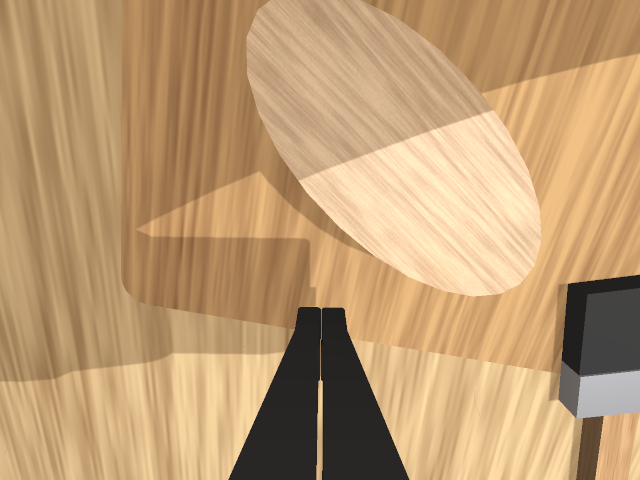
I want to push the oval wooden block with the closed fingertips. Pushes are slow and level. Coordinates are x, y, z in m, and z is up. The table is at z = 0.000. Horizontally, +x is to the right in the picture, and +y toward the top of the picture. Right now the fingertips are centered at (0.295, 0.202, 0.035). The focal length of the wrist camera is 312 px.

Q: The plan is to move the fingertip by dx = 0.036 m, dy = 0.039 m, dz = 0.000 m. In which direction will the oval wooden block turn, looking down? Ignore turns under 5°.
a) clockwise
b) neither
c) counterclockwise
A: c

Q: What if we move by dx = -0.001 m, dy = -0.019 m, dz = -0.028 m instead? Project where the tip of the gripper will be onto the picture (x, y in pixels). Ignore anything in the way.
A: (319, 326)
